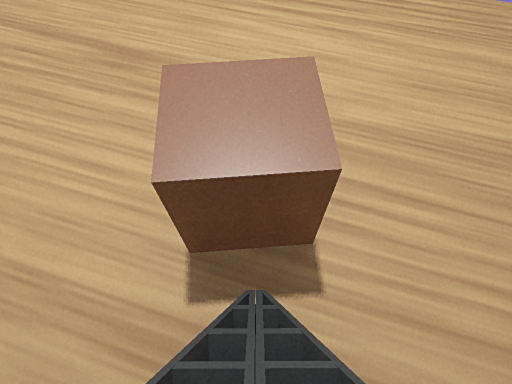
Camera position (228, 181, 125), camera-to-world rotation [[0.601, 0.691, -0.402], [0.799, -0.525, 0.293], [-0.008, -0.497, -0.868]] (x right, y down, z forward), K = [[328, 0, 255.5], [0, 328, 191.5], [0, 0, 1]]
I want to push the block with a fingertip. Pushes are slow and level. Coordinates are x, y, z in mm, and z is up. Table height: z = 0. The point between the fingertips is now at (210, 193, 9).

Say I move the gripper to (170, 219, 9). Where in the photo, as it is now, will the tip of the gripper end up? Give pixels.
(247, 185)

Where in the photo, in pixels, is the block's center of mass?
(245, 164)

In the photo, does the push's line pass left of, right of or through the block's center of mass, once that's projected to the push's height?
Through it

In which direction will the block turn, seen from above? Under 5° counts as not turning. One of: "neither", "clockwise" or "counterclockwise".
neither

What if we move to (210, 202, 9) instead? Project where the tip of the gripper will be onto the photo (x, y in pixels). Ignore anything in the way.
(277, 289)

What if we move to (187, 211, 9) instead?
(257, 227)

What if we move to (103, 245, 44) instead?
(201, 4)

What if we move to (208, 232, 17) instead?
(338, 229)

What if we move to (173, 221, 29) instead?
(257, 160)
